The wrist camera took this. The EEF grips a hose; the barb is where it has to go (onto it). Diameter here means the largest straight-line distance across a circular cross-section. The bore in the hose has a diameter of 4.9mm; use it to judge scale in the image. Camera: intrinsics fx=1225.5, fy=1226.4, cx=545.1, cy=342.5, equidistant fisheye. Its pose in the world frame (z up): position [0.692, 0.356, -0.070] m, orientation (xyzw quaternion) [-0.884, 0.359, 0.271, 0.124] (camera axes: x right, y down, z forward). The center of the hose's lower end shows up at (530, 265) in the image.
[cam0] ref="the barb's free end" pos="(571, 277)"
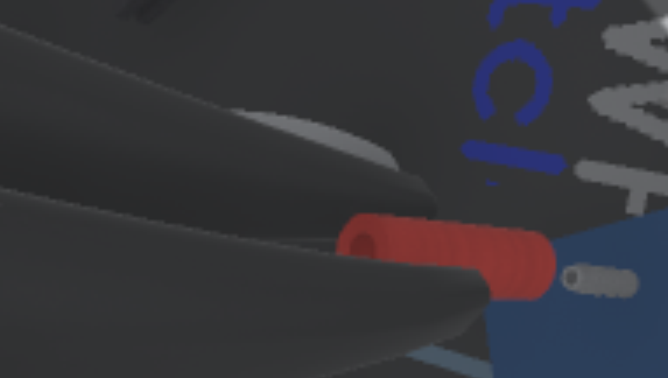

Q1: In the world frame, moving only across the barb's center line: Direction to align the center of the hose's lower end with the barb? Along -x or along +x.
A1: -x
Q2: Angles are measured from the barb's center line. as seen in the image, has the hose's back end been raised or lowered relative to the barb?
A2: it's been lowered.
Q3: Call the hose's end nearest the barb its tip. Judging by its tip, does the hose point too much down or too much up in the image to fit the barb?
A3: up
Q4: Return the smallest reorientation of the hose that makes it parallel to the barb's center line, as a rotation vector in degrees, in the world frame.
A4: [3, 4, 0]
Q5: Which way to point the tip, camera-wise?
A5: Away from the camera.
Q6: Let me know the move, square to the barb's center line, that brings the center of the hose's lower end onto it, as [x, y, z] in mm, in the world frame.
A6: [-1.3, 0.2, 0.0]
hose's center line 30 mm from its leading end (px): (368, 253)
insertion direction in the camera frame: [0.57, 0.02, 0.82]
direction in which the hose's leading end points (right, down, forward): [0.63, 0.00, 0.77]
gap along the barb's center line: 11.9 mm
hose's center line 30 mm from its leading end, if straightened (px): (383, 246)
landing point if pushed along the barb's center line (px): (577, 271)
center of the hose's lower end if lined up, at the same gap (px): (524, 271)
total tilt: 5 degrees
